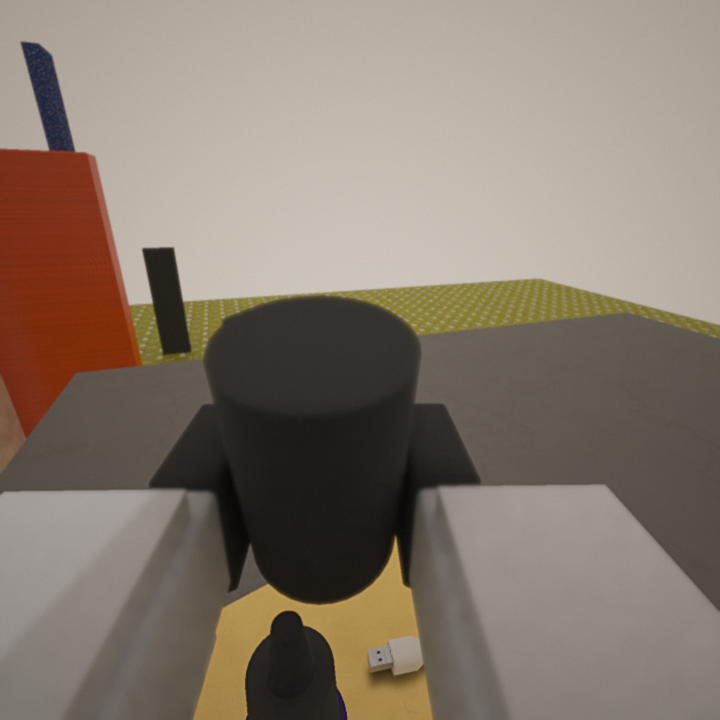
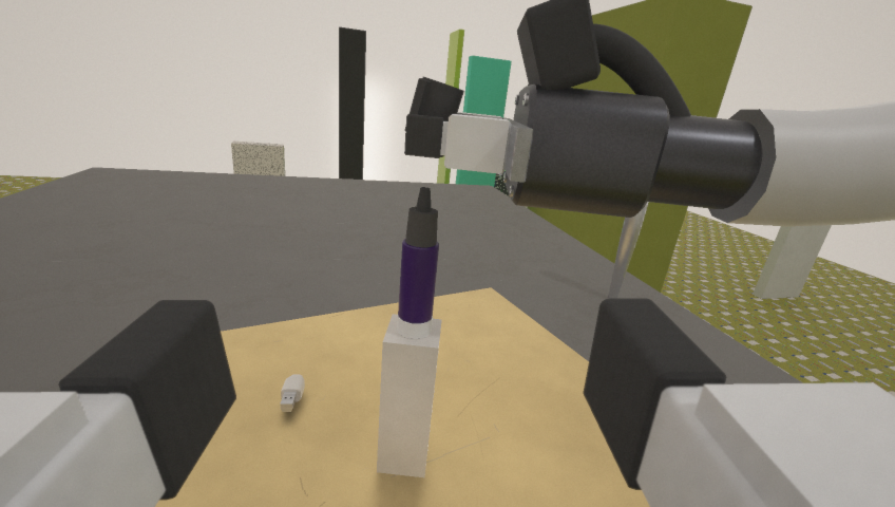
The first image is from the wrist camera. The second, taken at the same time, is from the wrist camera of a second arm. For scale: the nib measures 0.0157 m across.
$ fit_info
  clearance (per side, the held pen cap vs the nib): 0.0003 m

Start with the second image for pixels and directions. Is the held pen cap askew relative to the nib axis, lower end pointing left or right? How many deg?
left, 12 deg
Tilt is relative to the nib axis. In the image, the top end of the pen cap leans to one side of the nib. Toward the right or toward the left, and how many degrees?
Toward the right, 12°
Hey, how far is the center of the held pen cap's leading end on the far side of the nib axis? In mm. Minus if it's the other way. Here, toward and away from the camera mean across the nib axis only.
6.1
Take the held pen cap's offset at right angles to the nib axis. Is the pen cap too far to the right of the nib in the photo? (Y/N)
N
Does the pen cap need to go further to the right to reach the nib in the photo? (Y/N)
Y
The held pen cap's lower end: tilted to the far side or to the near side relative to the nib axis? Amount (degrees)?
far side, 1 deg
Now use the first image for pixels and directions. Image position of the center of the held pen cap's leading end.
(324, 528)
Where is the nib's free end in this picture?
(286, 625)
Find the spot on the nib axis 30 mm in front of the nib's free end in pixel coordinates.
(271, 462)
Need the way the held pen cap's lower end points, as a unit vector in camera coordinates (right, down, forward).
[-0.02, 0.82, 0.58]
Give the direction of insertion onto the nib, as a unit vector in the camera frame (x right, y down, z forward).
[-0.02, 0.92, 0.39]
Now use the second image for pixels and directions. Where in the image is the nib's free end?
(425, 188)
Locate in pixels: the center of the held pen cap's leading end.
(424, 150)
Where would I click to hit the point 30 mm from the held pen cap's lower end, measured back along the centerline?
(443, 85)
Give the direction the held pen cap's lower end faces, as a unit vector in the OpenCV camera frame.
[-0.31, 0.88, 0.35]
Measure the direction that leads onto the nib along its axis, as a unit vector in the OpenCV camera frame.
[-0.10, 0.93, 0.36]
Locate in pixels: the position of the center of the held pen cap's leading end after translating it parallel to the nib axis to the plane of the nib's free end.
(421, 185)
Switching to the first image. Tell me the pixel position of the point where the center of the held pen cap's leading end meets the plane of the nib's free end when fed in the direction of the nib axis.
(326, 608)
